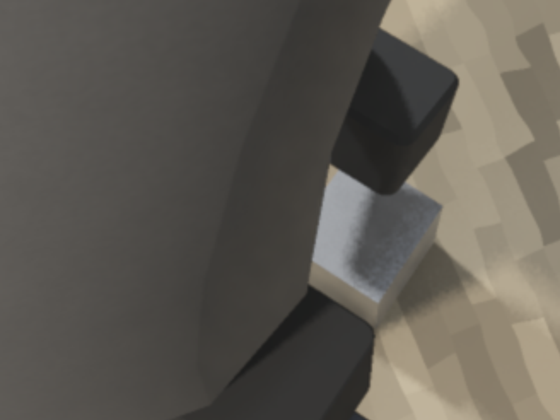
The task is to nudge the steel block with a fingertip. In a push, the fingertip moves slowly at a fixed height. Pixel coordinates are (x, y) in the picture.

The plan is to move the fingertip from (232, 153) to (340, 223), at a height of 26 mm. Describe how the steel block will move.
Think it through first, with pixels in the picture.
In the picture, it goes mostly right.
The center of mass is at (364, 242).
The push's line passes through the center of mass.
Pushing right, through the center of mass, slides it with almost no turn.
Answer: It slides along with almost no turn.
